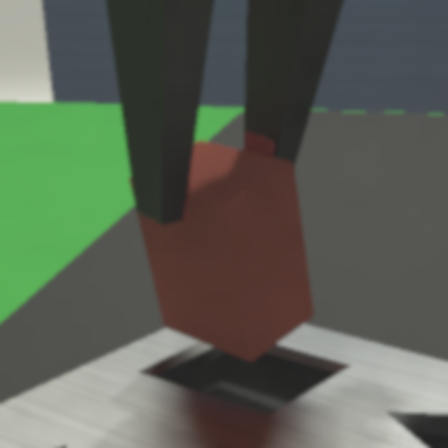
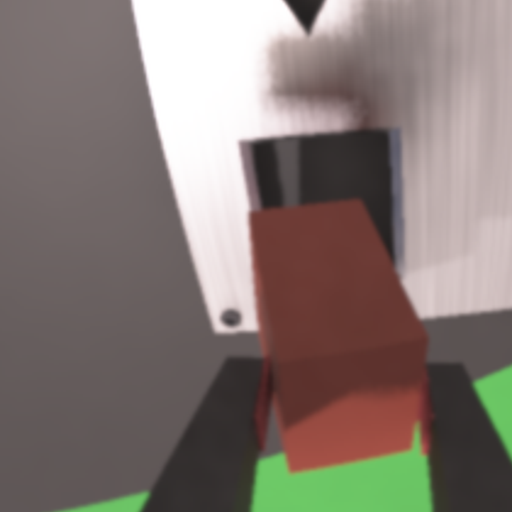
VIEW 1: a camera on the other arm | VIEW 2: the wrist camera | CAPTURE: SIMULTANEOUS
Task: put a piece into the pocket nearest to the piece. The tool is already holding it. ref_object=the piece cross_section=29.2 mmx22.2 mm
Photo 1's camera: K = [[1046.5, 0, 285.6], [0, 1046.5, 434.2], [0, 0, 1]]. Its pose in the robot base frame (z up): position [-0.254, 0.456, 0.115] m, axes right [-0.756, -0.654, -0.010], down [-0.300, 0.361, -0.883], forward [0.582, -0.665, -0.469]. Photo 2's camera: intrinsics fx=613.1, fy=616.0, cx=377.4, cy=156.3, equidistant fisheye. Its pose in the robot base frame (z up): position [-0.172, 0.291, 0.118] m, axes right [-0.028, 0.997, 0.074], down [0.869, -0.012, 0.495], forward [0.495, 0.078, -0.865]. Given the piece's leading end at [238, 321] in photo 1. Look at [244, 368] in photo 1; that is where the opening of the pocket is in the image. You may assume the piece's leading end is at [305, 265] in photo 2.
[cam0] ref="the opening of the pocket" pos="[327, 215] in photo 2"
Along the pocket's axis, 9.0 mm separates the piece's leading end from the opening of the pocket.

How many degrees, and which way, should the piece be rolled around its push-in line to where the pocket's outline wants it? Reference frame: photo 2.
5.8° counterclockwise.
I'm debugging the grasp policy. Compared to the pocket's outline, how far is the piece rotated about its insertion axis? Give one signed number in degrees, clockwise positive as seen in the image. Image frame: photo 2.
5.8°
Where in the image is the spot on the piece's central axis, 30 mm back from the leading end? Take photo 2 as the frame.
[340, 373]
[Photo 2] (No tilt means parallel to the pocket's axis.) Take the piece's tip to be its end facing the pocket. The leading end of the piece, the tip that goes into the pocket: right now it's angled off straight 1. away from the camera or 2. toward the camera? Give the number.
1
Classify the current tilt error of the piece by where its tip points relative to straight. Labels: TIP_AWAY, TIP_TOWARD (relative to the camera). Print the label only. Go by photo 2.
TIP_AWAY
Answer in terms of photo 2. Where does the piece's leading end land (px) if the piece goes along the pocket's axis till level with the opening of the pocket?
[306, 238]
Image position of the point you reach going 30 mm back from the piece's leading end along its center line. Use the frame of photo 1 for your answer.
[217, 207]
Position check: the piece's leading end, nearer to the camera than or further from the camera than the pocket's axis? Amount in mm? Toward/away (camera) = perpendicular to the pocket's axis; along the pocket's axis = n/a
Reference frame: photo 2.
further, 6.2 mm
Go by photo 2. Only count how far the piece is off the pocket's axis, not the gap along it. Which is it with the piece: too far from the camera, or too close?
Too far from the camera, 6.2 mm.
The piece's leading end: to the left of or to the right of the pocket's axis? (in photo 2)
left
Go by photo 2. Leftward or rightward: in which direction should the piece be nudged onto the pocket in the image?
Rightward
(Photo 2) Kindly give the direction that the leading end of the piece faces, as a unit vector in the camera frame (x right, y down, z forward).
[-0.28, -0.46, 0.84]
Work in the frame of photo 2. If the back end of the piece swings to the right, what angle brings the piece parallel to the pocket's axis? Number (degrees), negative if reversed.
-12.0
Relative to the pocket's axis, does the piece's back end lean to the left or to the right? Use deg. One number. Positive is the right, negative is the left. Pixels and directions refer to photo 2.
12.0
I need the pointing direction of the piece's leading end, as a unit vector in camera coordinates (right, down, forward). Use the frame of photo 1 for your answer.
[0.13, 0.78, 0.61]
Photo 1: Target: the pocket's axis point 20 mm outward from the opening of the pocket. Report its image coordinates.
[242, 289]
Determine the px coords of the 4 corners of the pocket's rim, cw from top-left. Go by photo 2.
[247, 147], [391, 135], [396, 273], [273, 283]
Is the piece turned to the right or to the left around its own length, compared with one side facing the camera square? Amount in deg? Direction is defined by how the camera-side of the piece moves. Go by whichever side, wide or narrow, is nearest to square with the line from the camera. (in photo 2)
right, 12.4°
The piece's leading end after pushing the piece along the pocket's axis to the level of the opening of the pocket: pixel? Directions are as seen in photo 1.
[239, 356]
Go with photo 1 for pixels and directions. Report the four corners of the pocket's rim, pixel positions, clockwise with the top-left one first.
[149, 371], [225, 333], [339, 366], [267, 409]
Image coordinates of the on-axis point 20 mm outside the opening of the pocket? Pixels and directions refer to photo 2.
[328, 278]
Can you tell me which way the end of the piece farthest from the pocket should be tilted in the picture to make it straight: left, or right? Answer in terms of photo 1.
Right
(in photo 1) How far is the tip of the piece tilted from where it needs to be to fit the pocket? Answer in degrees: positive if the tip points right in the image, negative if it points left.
+7.4°
